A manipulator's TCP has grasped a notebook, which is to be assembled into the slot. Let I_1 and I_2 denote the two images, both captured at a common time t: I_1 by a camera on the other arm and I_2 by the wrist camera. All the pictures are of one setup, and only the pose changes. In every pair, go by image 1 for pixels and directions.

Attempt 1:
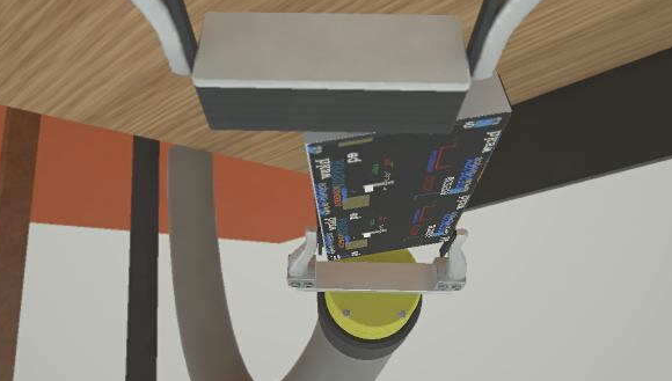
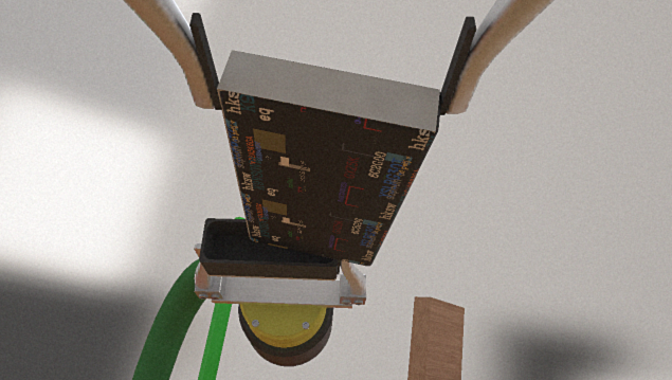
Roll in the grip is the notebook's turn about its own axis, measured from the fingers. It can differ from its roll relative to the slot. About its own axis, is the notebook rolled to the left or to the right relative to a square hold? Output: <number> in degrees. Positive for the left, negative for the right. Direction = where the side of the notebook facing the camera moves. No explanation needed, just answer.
-10

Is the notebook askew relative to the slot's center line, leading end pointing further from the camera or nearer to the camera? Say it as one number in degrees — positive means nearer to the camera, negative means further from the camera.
3
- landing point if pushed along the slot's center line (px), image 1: [405, 102]

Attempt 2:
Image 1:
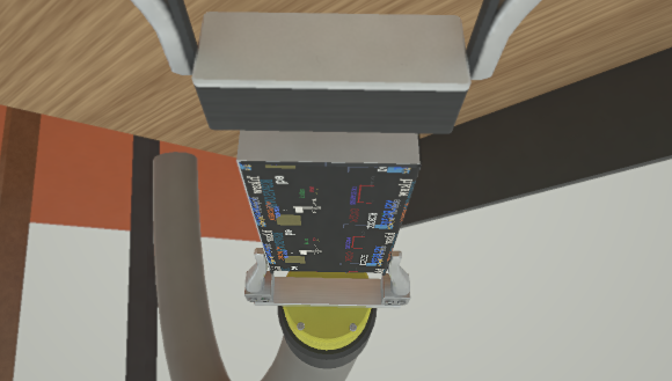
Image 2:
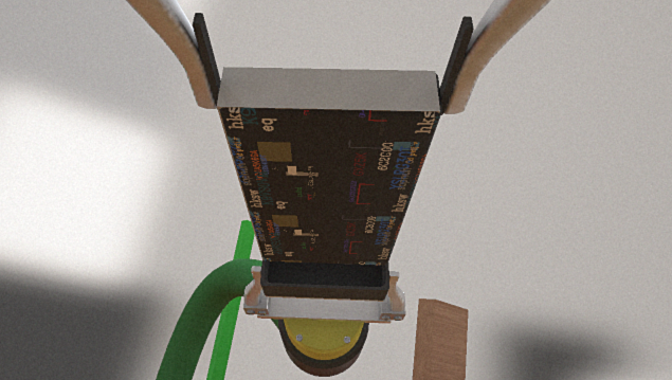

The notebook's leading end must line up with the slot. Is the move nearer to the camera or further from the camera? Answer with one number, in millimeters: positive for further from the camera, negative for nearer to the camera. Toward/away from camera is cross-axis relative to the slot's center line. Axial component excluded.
0

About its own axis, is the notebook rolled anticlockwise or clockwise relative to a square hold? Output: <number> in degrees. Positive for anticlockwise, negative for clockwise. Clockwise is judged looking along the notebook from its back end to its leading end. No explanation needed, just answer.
0

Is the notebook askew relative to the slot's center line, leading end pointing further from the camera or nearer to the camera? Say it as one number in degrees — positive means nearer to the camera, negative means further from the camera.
0
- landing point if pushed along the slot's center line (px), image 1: [330, 97]

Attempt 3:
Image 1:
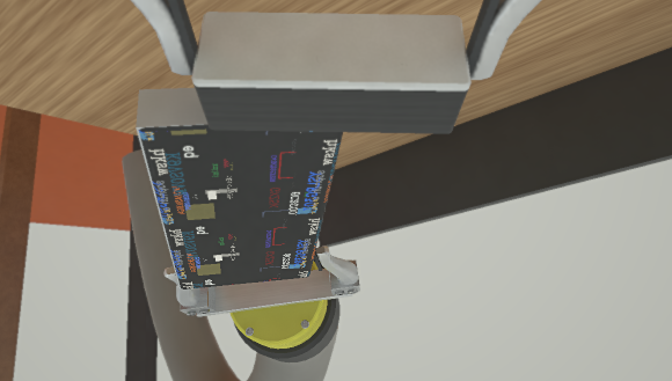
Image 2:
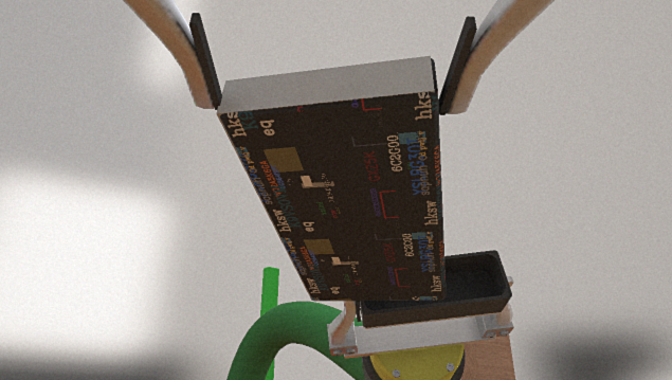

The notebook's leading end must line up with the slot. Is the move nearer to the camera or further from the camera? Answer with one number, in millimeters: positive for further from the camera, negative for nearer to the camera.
-4

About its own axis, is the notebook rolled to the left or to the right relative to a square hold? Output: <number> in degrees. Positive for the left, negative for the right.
-2

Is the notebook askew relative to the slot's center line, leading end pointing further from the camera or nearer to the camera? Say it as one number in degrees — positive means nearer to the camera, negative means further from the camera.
-5
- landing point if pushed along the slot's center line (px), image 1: [242, 95]

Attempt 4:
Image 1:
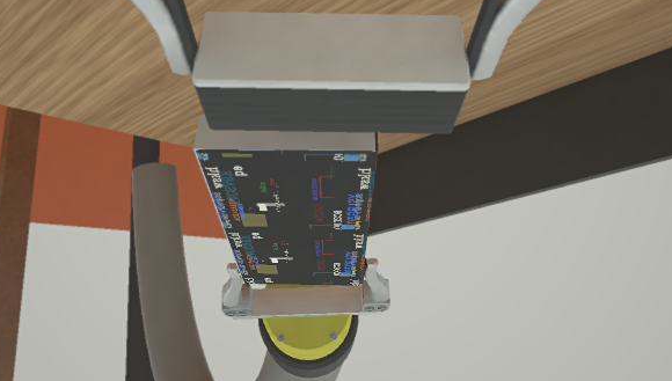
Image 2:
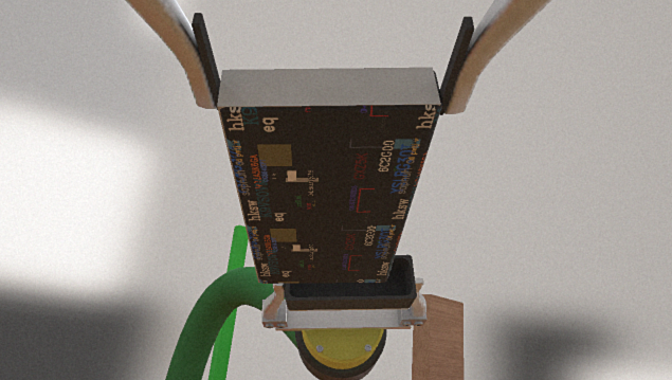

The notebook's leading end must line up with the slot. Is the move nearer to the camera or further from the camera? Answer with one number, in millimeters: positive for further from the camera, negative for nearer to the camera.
-5

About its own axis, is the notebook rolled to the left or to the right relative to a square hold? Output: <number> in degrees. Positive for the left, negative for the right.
3

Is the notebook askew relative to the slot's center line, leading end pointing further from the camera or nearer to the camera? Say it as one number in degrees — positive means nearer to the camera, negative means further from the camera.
-5
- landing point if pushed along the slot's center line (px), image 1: [281, 86]

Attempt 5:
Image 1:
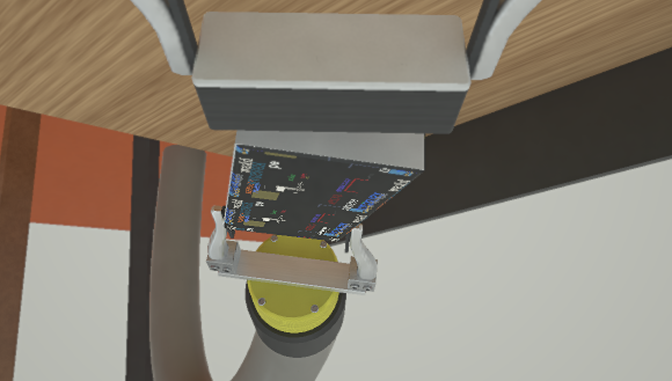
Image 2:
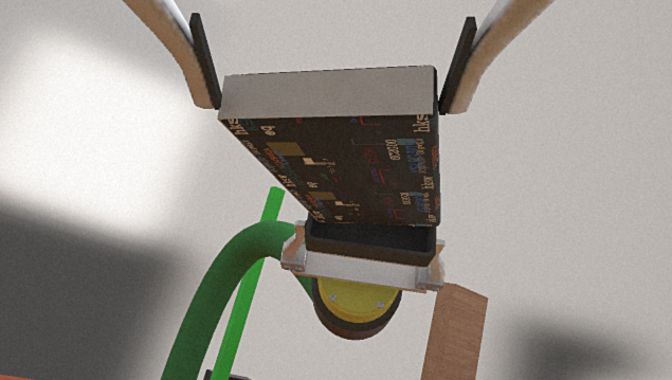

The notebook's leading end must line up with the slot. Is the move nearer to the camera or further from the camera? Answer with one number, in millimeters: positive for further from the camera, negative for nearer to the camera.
3

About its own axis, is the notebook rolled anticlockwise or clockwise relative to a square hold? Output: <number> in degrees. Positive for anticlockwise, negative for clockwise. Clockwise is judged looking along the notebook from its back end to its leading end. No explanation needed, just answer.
-3

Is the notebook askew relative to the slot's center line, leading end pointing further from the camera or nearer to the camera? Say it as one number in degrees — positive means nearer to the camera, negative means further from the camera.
8
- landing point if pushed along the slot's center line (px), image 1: [336, 105]
